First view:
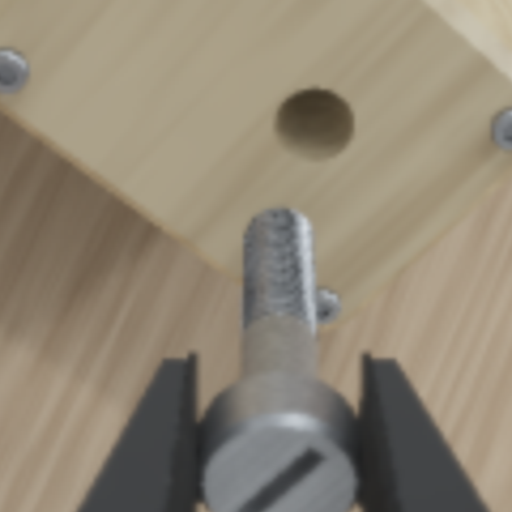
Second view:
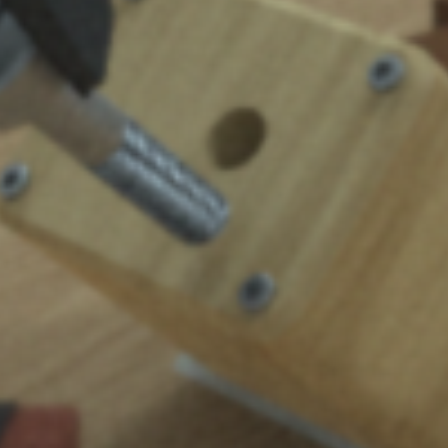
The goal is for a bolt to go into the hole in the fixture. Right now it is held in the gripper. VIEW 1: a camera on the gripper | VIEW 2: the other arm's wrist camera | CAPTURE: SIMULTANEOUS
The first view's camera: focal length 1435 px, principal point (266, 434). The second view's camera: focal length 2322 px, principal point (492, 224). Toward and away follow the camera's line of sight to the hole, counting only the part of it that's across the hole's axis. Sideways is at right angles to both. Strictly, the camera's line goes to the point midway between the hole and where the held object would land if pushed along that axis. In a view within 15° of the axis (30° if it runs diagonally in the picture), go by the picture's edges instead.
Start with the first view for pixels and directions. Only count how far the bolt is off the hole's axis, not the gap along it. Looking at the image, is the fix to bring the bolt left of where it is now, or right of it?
The fix is to bring it right.

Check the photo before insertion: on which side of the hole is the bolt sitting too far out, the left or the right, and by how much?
The left, 4.3 mm

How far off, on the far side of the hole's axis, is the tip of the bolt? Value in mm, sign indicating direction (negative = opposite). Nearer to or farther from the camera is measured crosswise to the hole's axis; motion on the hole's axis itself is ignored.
12.0

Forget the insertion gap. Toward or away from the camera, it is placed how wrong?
Too far away from the camera

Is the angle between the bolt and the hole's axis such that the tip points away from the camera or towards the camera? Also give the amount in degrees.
away, 1°

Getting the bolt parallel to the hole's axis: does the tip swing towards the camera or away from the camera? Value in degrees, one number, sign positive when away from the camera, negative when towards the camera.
-1

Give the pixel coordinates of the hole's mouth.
(314, 125)

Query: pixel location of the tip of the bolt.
(278, 236)

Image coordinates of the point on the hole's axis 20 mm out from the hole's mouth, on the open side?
(319, 219)

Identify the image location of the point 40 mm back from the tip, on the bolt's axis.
(279, 458)

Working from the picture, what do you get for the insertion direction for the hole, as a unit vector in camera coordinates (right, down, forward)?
[0.00, -0.63, 0.78]

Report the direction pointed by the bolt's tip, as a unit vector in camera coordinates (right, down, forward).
[0.01, -0.62, 0.79]

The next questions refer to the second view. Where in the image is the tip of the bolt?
(203, 220)

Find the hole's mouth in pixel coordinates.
(236, 138)

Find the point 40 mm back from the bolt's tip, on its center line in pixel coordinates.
(2, 57)

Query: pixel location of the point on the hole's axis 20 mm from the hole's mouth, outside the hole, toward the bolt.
(146, 61)

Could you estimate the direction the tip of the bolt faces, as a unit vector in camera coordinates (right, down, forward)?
[0.45, 0.44, 0.78]

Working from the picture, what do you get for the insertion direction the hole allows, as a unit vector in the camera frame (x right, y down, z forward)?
[0.44, 0.43, 0.79]

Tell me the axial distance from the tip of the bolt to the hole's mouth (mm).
3.1 mm

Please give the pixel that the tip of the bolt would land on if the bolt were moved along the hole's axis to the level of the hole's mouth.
(216, 230)

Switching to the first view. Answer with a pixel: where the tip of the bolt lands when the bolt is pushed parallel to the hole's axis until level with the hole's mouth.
(278, 222)

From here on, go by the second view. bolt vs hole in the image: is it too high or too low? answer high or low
low
